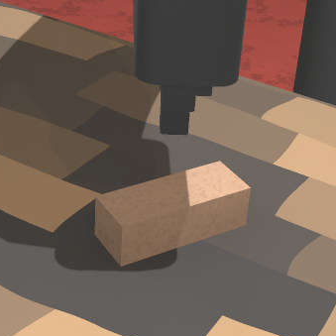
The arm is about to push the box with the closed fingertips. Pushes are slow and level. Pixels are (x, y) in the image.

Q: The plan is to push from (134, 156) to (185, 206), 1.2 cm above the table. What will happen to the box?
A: It slides, and turns clockwise by about 30° (seen from above).
